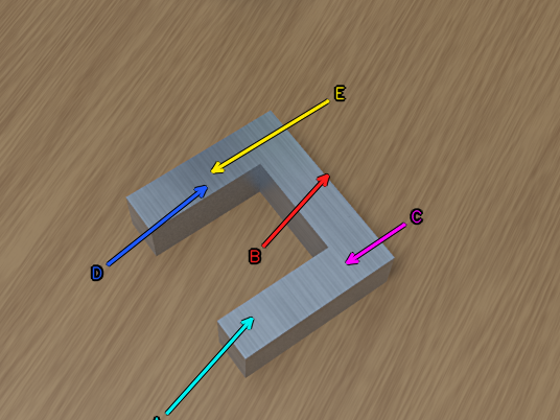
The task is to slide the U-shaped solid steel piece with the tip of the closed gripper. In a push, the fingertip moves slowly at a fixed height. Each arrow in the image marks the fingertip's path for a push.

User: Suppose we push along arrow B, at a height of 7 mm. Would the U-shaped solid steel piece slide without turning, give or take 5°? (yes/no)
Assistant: yes
